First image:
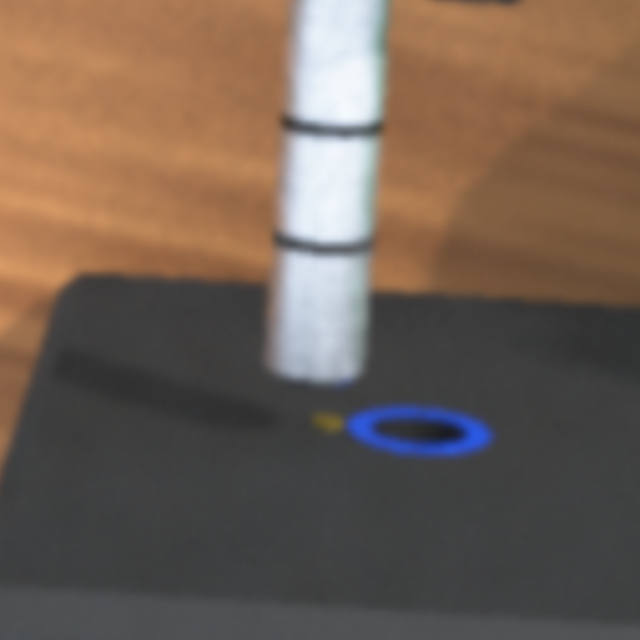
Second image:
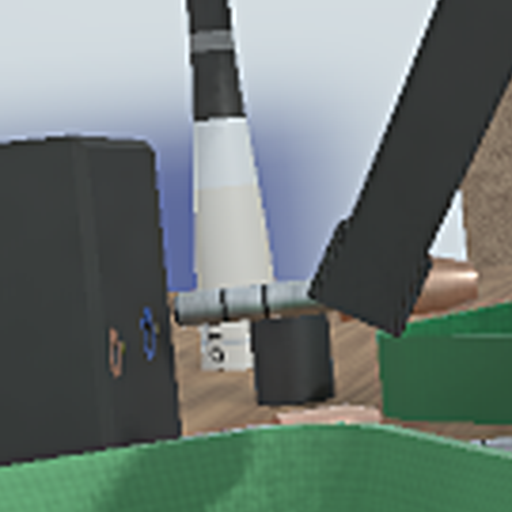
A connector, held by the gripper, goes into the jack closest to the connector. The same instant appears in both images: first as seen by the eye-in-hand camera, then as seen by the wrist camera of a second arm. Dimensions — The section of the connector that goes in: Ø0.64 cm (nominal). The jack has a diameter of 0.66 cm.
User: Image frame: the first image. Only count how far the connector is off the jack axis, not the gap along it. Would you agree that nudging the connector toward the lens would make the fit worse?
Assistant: Yes
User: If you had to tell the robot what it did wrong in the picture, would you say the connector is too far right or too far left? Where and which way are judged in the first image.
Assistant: I'd say it's too far left.
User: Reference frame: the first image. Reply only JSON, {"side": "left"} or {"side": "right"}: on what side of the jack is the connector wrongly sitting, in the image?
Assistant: {"side": "left"}
